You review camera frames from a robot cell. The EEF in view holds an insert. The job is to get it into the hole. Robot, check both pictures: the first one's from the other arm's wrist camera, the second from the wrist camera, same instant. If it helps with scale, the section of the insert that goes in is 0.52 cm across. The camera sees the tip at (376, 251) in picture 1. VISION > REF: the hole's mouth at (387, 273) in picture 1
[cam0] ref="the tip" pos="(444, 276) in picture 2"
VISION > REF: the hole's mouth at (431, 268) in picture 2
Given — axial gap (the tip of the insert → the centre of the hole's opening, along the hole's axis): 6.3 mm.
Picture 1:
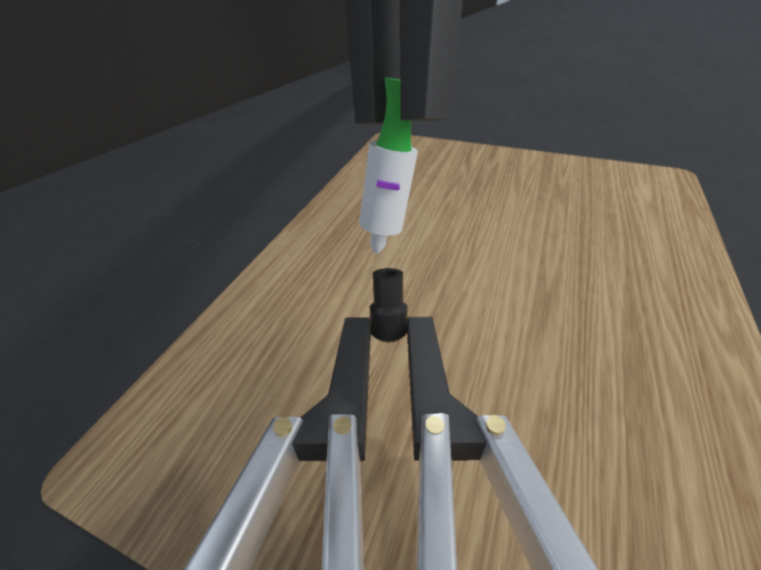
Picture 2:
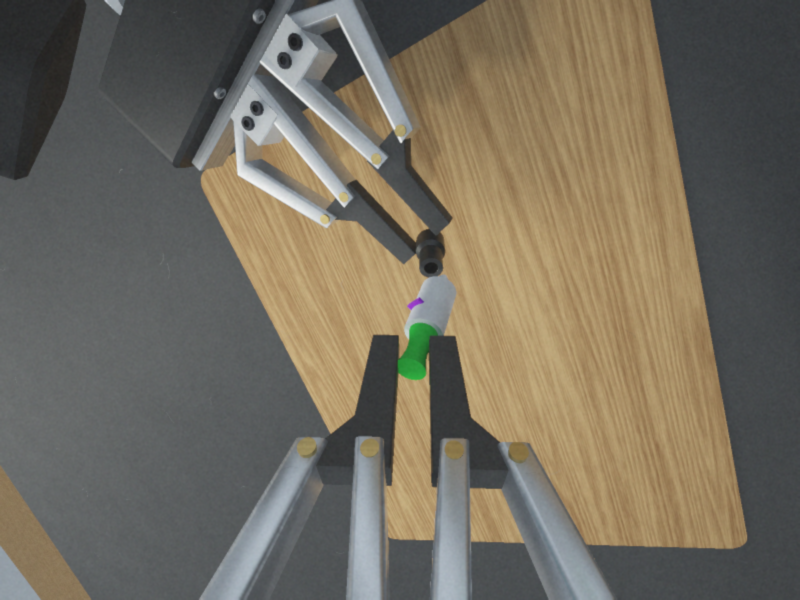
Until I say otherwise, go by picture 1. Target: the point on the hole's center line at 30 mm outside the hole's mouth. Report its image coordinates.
(386, 179)
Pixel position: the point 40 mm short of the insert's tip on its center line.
(397, 123)
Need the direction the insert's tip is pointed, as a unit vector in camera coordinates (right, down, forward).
[-0.16, 0.83, 0.54]
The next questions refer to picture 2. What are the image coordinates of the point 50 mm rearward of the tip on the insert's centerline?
(410, 369)
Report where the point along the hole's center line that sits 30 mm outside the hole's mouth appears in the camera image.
(432, 316)
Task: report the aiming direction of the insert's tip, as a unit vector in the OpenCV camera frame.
[0.28, -0.63, 0.72]
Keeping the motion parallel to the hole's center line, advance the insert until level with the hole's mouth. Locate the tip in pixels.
(443, 267)
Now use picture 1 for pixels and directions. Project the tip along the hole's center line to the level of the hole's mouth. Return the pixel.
(376, 269)
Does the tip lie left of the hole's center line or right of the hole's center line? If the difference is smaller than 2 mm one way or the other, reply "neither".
left
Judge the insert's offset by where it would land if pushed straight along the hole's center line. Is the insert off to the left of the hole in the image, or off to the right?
It's off to the left.
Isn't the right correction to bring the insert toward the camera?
Yes
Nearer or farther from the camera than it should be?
farther
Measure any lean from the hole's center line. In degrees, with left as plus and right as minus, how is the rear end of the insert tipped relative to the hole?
-10°
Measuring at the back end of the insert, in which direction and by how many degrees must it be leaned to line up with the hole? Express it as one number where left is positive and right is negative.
+10°
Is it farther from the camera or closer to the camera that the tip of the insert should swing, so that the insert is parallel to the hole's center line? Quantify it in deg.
closer, 11°
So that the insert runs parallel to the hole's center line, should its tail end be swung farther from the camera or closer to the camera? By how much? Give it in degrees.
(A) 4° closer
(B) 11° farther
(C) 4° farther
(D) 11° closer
B
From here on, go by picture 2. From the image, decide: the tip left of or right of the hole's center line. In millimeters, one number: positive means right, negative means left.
+5.1
